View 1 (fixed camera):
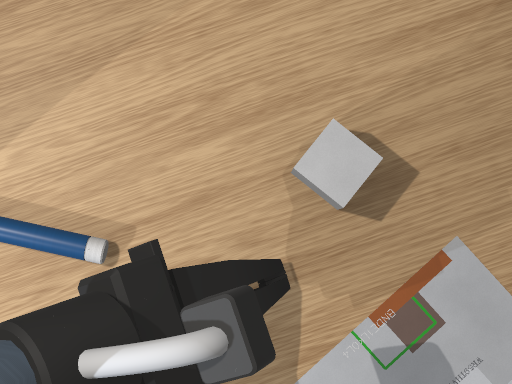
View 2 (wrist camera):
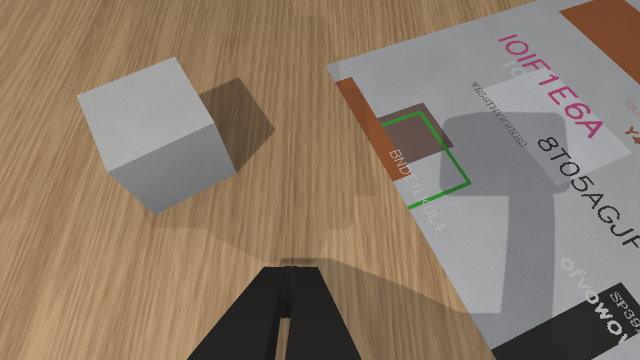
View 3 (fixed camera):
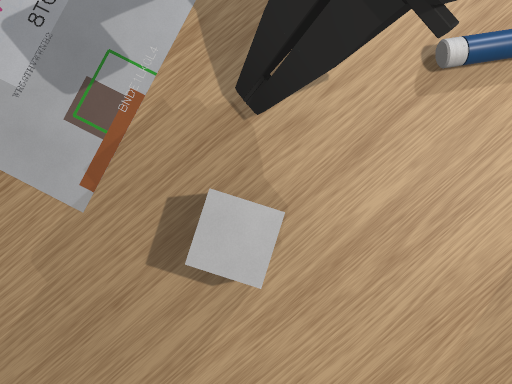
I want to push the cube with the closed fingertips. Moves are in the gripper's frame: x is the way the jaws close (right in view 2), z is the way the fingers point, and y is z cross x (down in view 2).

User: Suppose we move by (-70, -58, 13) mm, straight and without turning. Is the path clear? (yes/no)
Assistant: no
